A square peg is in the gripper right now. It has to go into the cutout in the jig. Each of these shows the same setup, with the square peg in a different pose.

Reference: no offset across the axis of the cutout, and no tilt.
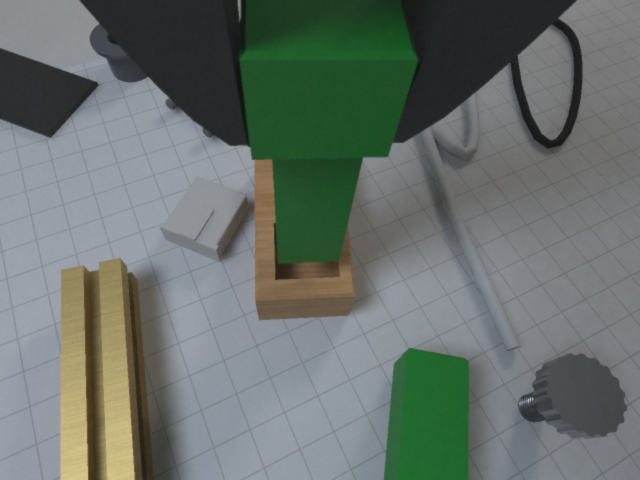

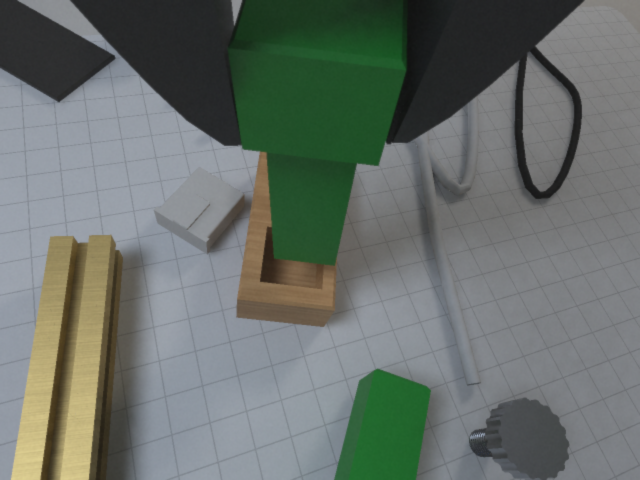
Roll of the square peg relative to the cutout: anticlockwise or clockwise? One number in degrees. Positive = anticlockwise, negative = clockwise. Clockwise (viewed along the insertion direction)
-3

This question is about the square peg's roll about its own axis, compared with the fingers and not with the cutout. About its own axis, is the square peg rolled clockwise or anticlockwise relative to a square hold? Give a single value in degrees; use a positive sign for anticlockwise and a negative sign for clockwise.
-10
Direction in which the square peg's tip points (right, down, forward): [-0.06, 0.47, 0.88]
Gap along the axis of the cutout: 15.5 mm

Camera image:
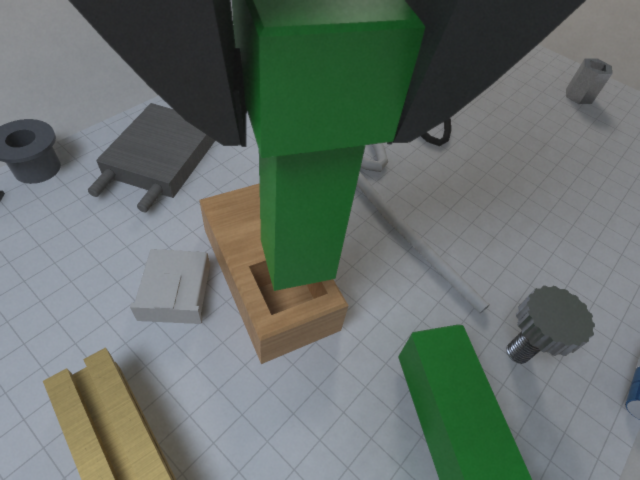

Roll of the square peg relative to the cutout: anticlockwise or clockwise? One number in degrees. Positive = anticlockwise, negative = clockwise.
-10

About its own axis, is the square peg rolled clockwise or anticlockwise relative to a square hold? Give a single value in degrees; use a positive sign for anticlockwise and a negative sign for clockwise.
12
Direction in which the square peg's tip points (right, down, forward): [-0.09, 0.60, 0.79]
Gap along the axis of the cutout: 21.4 mm

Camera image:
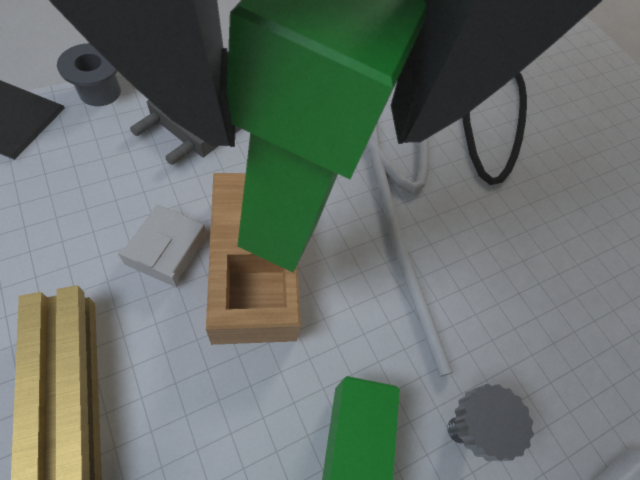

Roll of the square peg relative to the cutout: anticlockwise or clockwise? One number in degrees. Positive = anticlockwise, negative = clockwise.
-26

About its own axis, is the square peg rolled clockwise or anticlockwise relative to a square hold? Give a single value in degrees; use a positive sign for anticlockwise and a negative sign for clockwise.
-26
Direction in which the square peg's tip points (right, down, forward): [-0.21, 0.47, 0.86]
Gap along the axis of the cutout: 27.7 mm

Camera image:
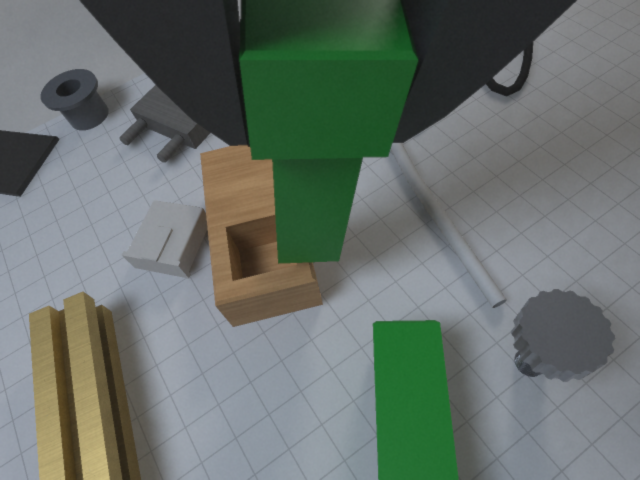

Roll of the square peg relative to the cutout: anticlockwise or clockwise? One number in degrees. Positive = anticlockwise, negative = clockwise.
-8

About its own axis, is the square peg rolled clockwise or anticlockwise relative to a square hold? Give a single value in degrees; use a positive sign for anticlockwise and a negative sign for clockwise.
0
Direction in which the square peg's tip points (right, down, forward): [-0.06, 0.47, 0.88]
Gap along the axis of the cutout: 4.1 mm

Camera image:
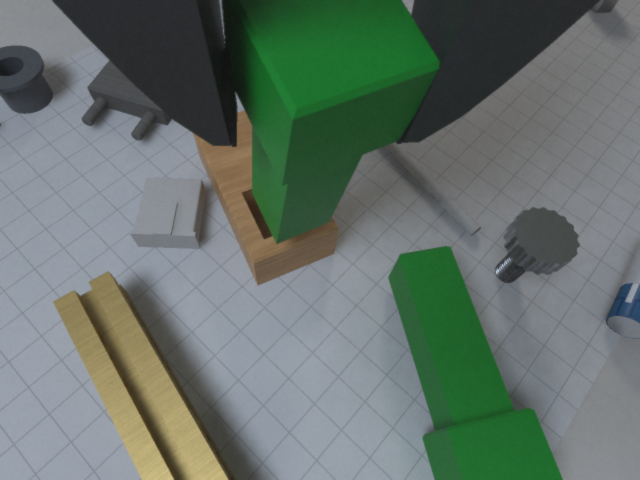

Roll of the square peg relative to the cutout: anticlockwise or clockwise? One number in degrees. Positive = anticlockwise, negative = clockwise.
1

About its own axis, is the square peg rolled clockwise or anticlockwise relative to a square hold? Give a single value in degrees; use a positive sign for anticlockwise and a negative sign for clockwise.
23
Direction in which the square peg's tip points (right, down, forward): [-0.15, 0.30, 0.94]
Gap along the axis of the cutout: 13.3 mm

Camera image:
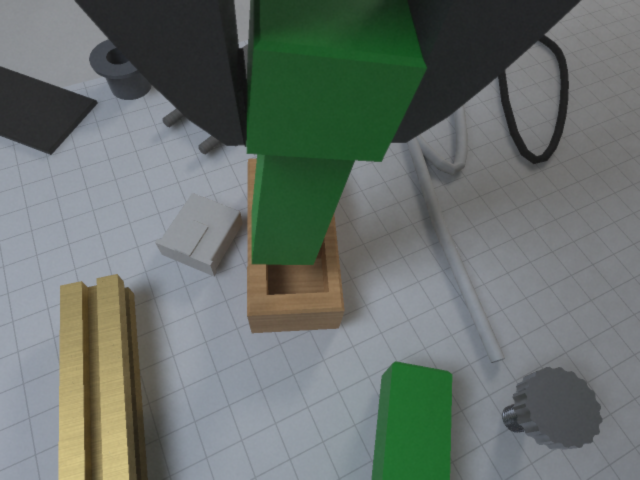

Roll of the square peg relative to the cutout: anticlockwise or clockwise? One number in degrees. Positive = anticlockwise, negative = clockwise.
0

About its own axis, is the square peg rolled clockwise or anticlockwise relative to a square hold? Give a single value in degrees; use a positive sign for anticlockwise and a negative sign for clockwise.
0
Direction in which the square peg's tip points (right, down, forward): [-0.19, 0.48, 0.86]
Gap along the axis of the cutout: 18.3 mm
